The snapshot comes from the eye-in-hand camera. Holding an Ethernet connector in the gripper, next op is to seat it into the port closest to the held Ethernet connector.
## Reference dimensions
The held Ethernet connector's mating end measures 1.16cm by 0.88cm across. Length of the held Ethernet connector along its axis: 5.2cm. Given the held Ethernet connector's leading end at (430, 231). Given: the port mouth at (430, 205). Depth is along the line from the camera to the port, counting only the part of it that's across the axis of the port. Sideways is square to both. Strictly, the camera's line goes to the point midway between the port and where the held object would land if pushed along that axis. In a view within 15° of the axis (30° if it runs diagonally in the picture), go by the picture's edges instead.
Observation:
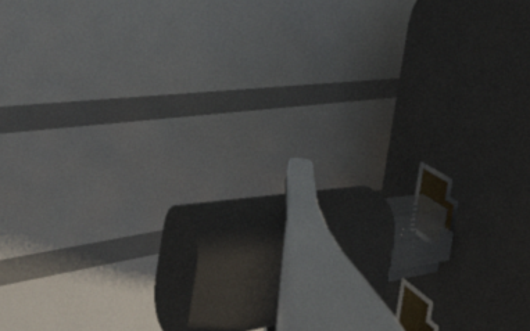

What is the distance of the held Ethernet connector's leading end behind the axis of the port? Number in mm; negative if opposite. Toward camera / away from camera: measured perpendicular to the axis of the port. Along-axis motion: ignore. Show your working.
Leading end at (430, 231), port at (430, 205)
Gap along the axis ≈ 1.4 mm
Pushed straight in, it lands at (436, 230)
Its miss has a component of 0.3 px toward the viewer
Scale that way ≈ 3.61 px/mm
Offset = 0.3 / 3.61 = 0.1 mm
Answer: -0.1
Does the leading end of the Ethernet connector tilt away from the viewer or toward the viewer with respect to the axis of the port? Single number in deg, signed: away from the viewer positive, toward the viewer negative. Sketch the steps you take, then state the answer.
If it were straight, the Ethernet connector would be seen about 47° from end-on
It's seen about 47° from end-on
Its tail end leans 47 - 47 = 0°
Answer: 0
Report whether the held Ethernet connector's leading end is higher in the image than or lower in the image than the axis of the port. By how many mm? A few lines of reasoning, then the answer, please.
Leading end at (430, 231), port at (430, 205)
Gap along the axis ≈ 1.4 mm
Pushed straight in, it lands at (436, 230)
Its miss has a component of 26.1 px toward the bottom of the picture
Scale that way ≈ 5.77 px/mm
Offset = 26.1 / 5.77 = 4.5 mm
Answer: 4.5 mm lower
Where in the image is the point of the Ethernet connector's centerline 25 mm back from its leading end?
(323, 249)
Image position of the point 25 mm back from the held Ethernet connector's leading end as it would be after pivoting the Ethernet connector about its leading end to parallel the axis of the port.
(323, 249)
